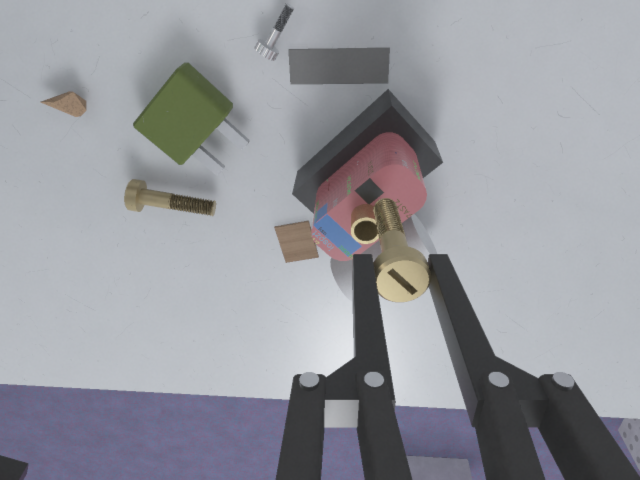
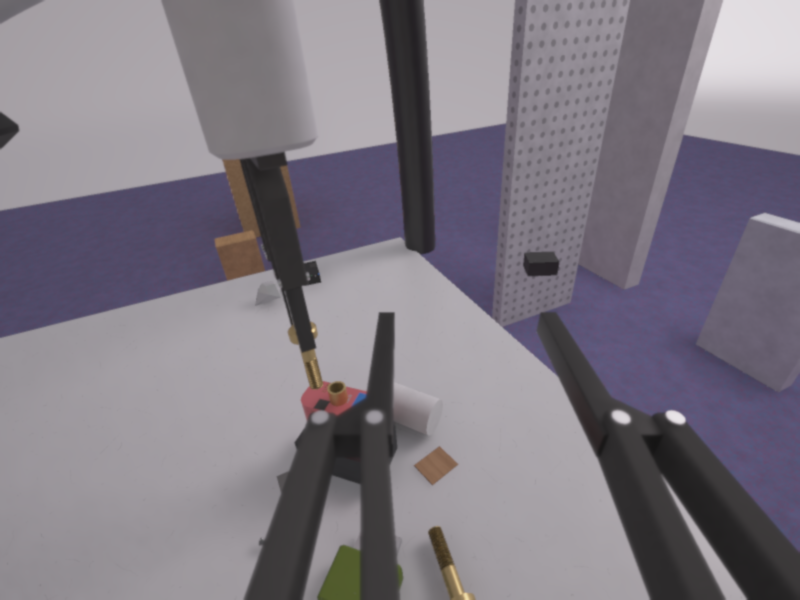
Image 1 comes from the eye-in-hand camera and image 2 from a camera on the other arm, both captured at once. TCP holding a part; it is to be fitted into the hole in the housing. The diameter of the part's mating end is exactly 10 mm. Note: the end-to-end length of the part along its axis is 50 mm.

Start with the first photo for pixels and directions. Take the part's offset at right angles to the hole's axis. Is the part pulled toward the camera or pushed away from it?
pulled

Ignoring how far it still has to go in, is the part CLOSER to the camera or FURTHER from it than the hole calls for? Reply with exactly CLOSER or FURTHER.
CLOSER

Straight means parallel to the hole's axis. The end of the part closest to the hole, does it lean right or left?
It leans left.
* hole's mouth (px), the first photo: (366,230)
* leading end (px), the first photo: (385,208)
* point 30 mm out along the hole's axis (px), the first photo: (367,271)
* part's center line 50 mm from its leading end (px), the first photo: (402,281)
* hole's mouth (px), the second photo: (336,387)
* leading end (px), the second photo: (316,385)
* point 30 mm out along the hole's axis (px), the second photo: (329,356)
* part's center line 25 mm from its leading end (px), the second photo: (309,358)
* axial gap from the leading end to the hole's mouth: 1.9 mm
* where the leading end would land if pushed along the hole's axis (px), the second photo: (317,387)
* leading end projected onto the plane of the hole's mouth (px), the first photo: (384,205)

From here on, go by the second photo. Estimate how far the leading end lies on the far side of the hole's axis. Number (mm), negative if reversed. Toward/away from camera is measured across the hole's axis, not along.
+5.5

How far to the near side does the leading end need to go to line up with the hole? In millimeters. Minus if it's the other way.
+5.5
